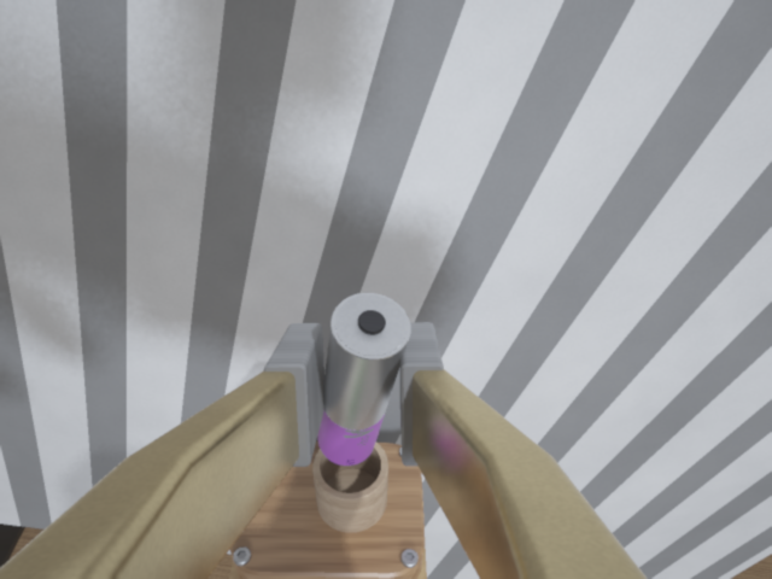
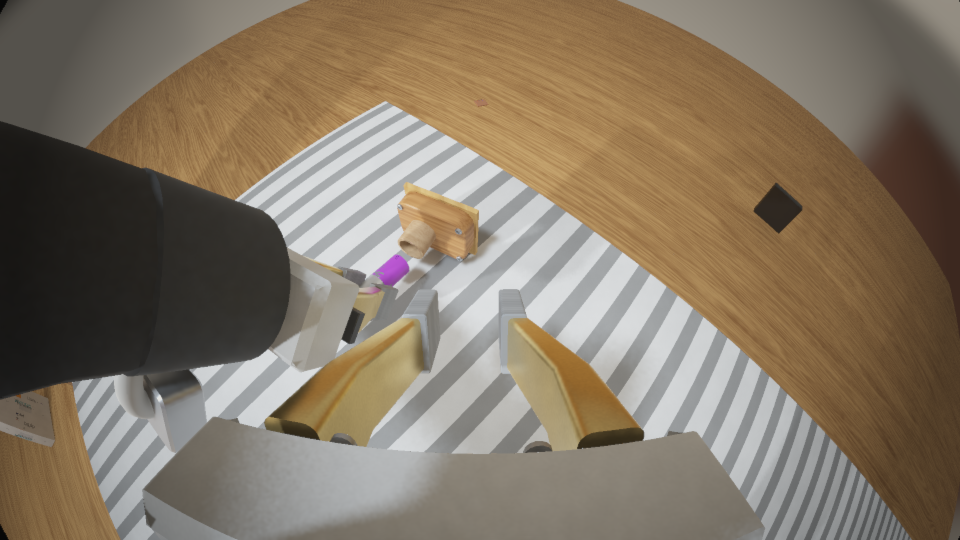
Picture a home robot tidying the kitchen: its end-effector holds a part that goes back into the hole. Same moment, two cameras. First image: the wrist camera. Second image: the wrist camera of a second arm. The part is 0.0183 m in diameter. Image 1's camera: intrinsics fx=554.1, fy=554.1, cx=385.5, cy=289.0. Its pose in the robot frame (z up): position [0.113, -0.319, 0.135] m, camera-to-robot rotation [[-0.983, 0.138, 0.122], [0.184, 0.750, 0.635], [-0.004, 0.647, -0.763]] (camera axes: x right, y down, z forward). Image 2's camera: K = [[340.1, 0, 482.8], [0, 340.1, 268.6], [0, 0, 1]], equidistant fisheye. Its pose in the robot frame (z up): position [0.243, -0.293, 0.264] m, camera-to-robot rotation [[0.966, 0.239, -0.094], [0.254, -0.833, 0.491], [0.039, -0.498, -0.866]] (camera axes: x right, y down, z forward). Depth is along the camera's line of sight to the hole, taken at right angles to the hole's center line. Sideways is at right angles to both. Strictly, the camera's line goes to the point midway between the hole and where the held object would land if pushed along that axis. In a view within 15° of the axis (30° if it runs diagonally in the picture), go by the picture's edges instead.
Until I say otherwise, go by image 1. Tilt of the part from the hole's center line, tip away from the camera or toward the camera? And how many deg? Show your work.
If it were straight, the part would be seen about 35° from end-on
It's seen about 23° from end-on
Its back end leans 35 - 23 = 12° toward the camera, so its tip points away from the camera
So: 12 deg away
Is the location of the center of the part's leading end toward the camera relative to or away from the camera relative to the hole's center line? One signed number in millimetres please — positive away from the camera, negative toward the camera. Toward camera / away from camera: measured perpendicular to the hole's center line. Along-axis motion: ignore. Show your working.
Image 1: tip at (346, 437), hole at (350, 464)
Image 2: tip at (401, 263), hole at (409, 249)
Let g be the gap along the axis, d the offset away from image 1's camera, and s the offset to the right in image 1
s ≈ -0.9 mm
In image 1 it looks 8.3 mm out along the axis: 0.53 g + 0.85 d = 8.3
In image 2 it looks 13.1 mm out along the axis: 0.92 g + 0.34 d + 0.21 s = 13.1
Solving: g = 14.1 mm, d = 1.0 mm
So: 1.0
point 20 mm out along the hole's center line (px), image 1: (349, 428)
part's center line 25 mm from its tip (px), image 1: (354, 402)
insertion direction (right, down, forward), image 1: [-0.02, 0.76, 0.65]
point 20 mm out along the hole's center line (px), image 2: (396, 267)
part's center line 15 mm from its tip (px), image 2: (388, 274)
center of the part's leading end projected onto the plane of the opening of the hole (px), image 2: (410, 250)
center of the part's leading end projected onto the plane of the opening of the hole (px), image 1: (347, 462)
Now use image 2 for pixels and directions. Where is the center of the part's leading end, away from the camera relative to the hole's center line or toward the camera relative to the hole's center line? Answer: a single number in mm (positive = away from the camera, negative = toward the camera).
0.3
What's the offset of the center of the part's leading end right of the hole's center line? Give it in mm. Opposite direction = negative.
1.2
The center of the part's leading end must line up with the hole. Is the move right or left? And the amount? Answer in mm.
1.2 mm left
